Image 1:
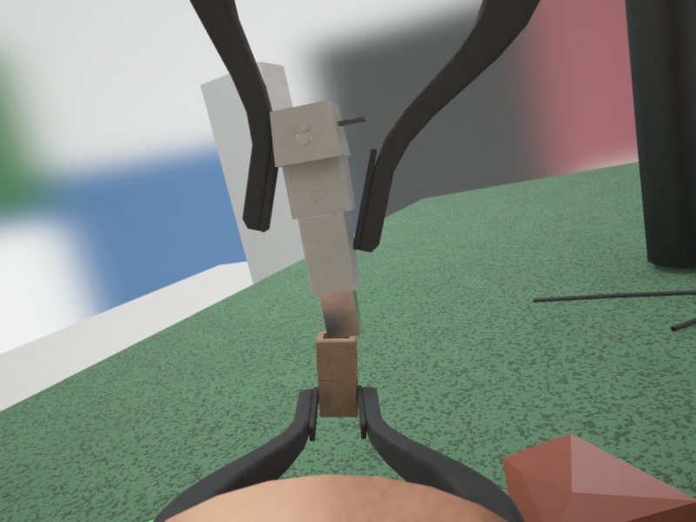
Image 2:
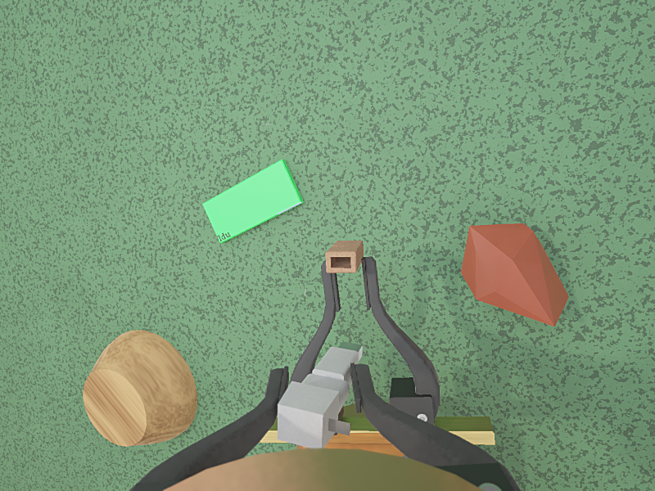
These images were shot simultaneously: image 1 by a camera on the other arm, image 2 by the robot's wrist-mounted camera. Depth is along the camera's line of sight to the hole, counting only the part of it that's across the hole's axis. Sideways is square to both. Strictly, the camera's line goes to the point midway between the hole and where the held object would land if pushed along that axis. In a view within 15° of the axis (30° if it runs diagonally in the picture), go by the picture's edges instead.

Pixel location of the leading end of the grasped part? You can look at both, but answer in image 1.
(345, 333)
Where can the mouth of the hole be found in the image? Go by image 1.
(336, 335)
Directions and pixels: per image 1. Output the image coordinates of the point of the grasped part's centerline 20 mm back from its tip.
(330, 248)
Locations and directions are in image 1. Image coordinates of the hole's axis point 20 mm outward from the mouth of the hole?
(333, 269)
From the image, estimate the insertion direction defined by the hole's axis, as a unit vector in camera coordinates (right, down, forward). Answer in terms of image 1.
[0.03, 0.98, 0.20]
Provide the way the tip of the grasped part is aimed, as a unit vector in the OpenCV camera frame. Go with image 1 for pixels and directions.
[0.17, 0.97, 0.19]
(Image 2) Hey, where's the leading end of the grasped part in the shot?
(352, 348)
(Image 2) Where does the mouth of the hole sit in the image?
(340, 262)
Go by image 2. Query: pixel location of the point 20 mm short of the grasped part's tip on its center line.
(335, 373)
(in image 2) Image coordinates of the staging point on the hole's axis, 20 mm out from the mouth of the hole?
(330, 276)
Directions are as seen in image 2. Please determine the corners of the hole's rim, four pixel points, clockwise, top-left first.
(330, 256), (350, 256), (351, 268), (331, 268)
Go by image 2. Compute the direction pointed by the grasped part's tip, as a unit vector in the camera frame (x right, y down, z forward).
[0.32, -0.19, 0.93]
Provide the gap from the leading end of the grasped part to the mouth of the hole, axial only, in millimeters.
11.4
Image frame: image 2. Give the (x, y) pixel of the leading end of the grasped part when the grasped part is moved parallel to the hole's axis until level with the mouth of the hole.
(356, 335)
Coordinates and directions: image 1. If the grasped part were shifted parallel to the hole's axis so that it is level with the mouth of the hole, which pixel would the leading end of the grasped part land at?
(347, 380)
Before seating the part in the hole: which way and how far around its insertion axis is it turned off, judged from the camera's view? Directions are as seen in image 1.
clockwise 5°
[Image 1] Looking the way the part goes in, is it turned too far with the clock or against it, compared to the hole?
With it
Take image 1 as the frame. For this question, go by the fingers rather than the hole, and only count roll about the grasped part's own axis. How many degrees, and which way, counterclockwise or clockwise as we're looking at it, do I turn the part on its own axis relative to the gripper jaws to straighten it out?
5 degrees counterclockwise
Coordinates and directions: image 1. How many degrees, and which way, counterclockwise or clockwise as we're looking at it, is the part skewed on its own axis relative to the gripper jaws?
5 degrees clockwise
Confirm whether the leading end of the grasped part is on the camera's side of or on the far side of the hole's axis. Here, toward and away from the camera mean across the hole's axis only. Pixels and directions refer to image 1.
Camera's side
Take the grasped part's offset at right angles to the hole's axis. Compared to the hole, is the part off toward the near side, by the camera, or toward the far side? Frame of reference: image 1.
Toward the near side, 29.3 mm.
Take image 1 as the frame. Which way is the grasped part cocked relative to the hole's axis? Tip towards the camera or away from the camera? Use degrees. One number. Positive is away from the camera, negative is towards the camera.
-1
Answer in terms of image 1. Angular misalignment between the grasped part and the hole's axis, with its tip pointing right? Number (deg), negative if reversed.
8
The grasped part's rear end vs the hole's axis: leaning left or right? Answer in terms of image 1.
Left
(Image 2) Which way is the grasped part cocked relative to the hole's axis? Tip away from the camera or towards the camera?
Towards
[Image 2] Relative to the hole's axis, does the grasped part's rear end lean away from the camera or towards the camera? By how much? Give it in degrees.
3° away
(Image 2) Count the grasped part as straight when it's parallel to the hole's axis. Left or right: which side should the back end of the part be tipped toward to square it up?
Right
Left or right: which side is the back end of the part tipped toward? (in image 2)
Left
